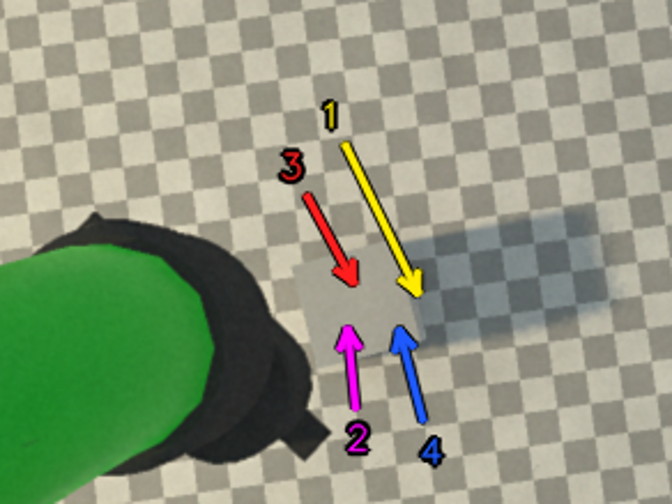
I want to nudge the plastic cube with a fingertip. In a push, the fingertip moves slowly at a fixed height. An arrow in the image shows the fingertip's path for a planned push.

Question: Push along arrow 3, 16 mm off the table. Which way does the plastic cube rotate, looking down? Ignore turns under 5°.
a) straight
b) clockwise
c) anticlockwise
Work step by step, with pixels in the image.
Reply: The push goes from (307, 196) to (353, 282).
In the image, it goes mostly down.
The center of mass is at (361, 303).
The push's line passes through the center of mass.
Pushing down, through the center of mass, slides it with almost no turn.
Answer: a
